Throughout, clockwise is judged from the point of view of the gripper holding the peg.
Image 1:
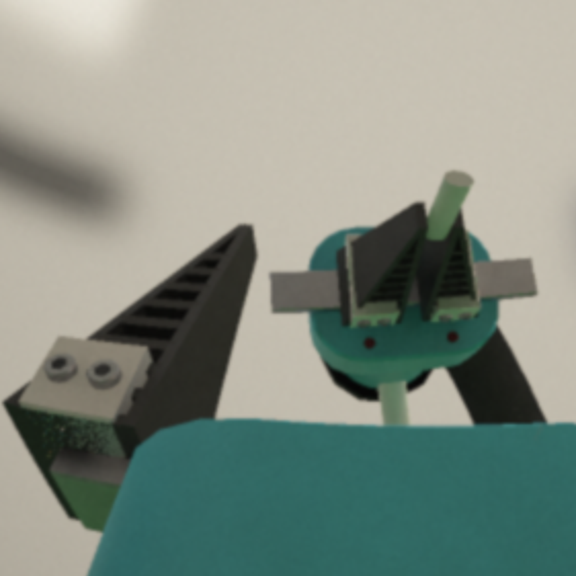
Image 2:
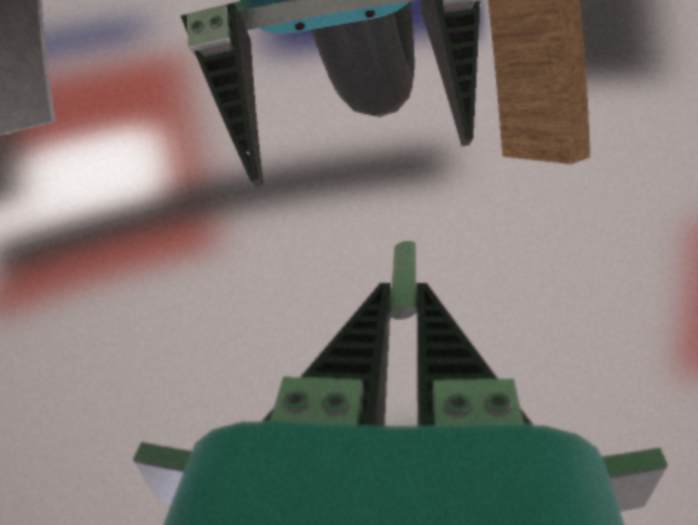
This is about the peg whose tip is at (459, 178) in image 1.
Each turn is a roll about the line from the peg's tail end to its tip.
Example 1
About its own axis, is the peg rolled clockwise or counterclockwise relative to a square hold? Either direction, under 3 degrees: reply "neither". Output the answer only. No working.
Counterclockwise
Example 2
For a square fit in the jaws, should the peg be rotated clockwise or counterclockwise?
Clockwise
